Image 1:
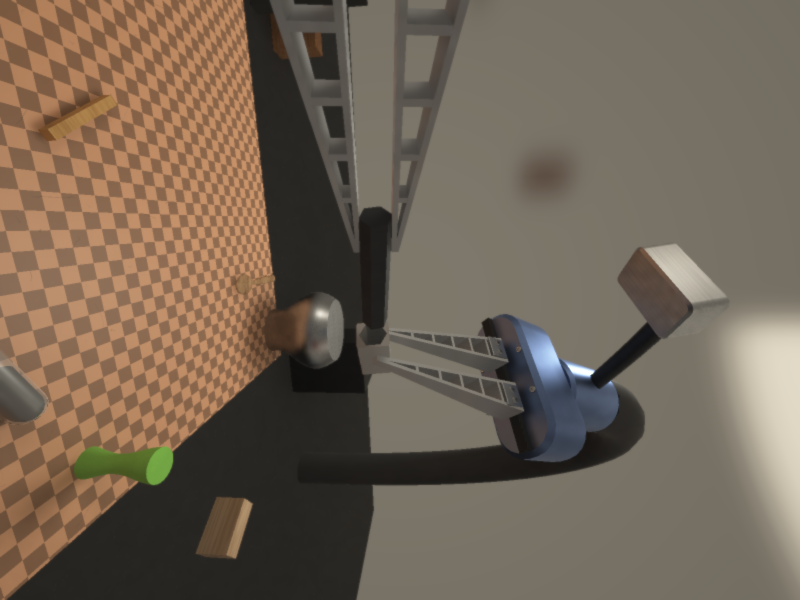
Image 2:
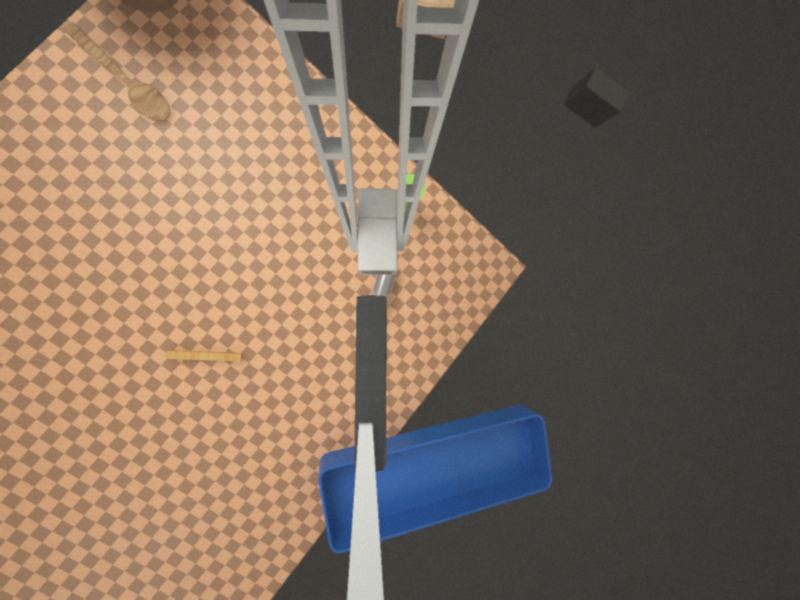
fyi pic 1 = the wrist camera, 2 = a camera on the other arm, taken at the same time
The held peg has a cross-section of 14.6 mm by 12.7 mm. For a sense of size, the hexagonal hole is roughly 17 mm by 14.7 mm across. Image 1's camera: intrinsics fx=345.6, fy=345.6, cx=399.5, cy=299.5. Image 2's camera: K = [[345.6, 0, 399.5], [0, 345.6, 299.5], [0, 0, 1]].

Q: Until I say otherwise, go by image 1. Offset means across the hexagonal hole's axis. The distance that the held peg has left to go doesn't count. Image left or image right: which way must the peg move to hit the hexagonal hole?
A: Image left
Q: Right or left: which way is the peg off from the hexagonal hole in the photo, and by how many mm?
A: Right, 2.3 mm
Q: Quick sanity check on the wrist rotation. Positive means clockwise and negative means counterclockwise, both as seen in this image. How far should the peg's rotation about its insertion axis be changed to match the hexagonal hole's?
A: 11.5°
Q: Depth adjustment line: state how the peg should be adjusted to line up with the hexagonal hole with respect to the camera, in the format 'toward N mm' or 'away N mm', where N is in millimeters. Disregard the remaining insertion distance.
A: toward 2.3 mm
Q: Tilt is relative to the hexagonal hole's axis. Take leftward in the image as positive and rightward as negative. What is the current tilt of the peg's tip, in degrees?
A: 4.1°
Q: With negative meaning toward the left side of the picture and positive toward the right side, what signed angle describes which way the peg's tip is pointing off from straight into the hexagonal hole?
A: -4.1°
